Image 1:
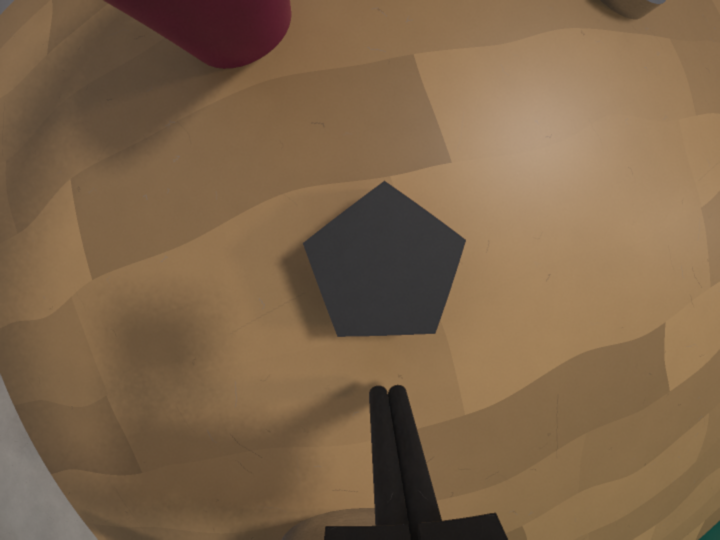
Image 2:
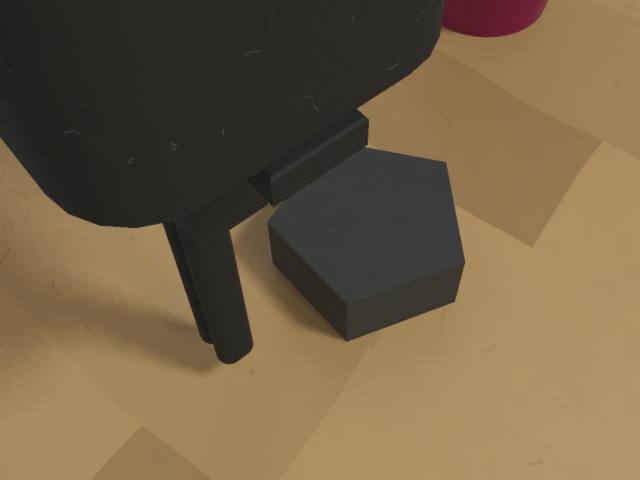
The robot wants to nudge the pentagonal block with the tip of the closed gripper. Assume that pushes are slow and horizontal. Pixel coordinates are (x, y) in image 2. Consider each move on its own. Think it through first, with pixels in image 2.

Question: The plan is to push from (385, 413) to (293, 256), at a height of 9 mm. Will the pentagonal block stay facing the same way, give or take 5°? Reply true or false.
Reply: Center of mass: (370, 237)
Looking along the push, its line passes 23 mm left of the center of mass.
Pushing on the left turns it clockwise.
Answer: false

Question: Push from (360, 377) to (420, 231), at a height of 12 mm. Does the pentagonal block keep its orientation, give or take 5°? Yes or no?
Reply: Center of mass: (370, 237)
Looking along the push, its line passes 14 mm right of the center of mass.
Pushing on the right turns it counterclockwise.
Answer: No

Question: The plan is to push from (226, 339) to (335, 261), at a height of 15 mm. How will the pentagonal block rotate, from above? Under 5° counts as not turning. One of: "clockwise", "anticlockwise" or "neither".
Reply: Center of mass: (370, 237)
Looking along the push, its line passes 1 mm right of the center of mass.
That leaves almost no lever to turn it.
Answer: neither

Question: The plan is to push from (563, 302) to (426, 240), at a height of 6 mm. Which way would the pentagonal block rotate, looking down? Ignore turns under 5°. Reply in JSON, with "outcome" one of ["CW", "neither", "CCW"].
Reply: Center of mass: (370, 237)
Looking along the push, its line passes 11 mm right of the center of mass.
Pushing on the right turns it counterclockwise.
Answer: {"outcome": "CCW"}

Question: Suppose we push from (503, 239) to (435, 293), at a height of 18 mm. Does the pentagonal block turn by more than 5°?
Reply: Center of mass: (370, 237)
Looking along the push, its line passes 30 mm left of the center of mass.
Pushing on the left turns it clockwise.
Answer: Yes

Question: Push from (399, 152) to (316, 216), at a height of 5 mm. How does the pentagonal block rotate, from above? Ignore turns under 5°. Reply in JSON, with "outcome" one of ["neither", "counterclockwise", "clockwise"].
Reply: Center of mass: (370, 237)
Looking along the push, its line passes 21 mm right of the center of mass.
Pushing on the right turns it counterclockwise.
Answer: {"outcome": "counterclockwise"}
